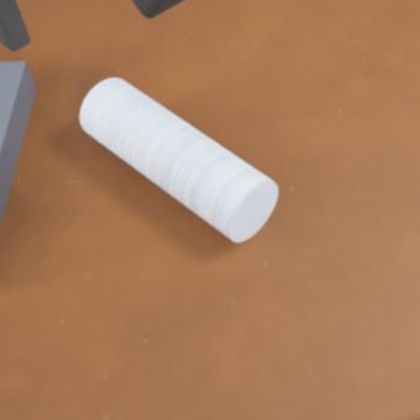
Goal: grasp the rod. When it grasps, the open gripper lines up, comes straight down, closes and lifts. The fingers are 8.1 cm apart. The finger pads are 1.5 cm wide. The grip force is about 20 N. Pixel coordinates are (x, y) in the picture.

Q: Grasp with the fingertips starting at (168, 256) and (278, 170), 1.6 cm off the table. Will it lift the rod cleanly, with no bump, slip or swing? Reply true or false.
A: true
